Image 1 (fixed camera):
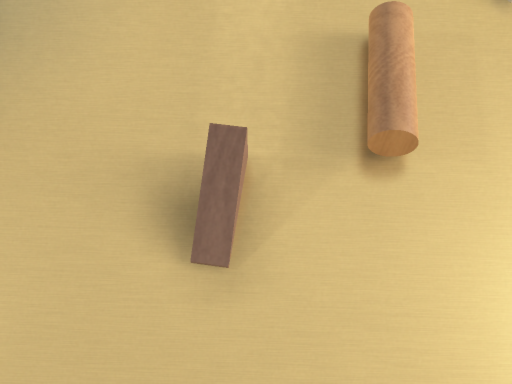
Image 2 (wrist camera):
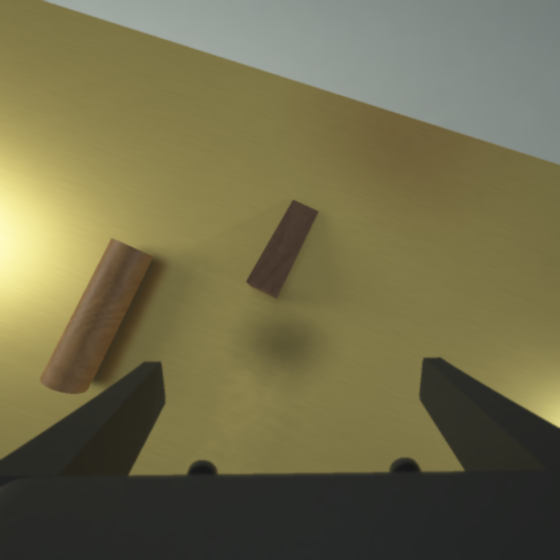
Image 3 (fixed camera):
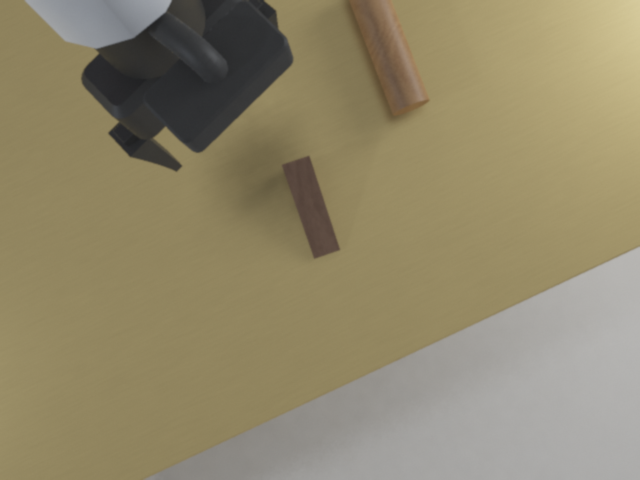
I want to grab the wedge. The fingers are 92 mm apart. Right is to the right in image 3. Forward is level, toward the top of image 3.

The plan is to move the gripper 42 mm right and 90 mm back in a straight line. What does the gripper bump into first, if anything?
Nothing
